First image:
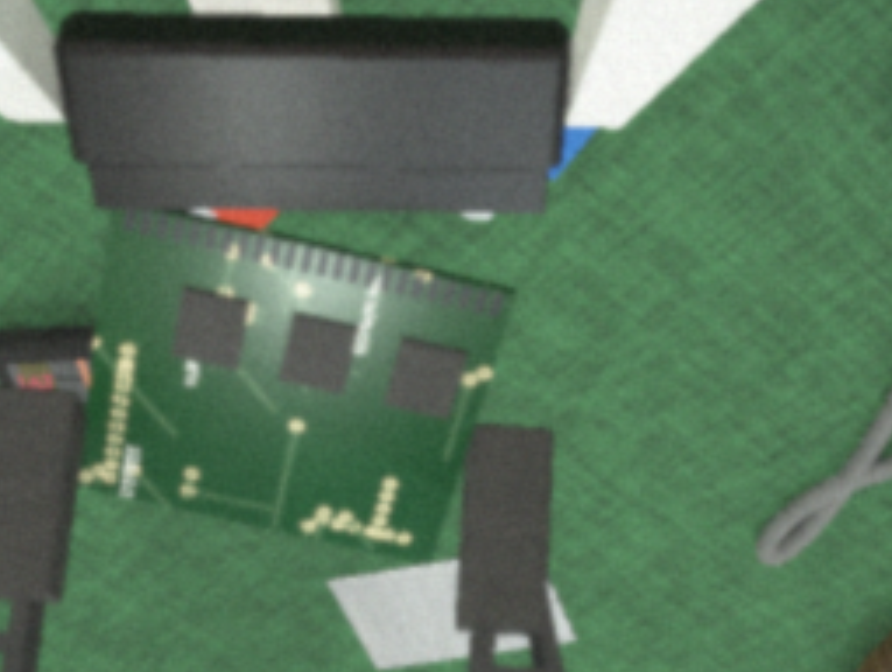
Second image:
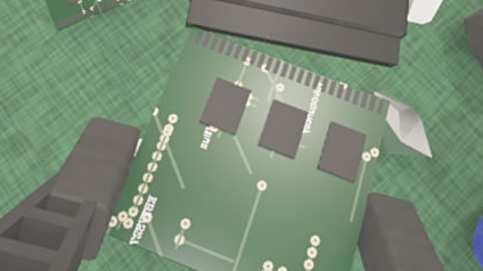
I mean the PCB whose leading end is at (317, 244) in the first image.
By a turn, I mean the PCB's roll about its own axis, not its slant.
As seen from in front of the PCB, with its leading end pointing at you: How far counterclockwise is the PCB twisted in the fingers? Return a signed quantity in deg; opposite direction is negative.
-5
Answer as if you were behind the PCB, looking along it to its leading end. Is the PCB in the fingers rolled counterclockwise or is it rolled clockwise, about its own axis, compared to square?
counterclockwise
